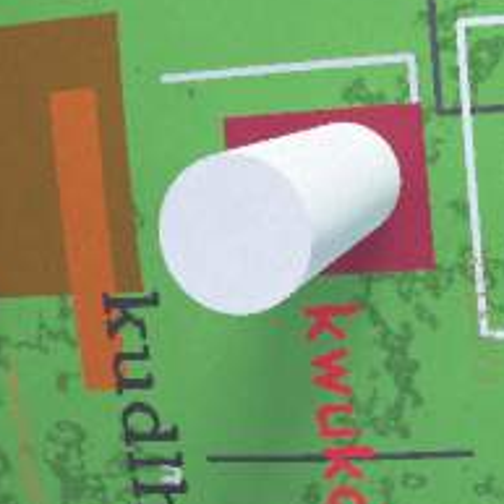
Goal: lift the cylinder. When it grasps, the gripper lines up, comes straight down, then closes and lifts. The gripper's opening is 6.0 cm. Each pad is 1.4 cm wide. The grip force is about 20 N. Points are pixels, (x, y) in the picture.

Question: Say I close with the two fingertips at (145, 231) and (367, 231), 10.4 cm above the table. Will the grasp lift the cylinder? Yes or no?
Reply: Yes
